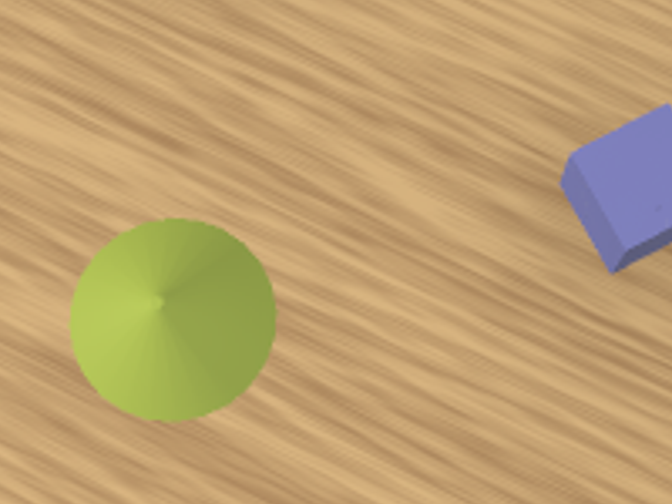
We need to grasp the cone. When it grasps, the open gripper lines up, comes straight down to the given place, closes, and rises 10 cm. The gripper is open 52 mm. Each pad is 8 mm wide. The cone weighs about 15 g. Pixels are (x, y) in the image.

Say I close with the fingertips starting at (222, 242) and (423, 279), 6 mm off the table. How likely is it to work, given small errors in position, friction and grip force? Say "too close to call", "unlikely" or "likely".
unlikely
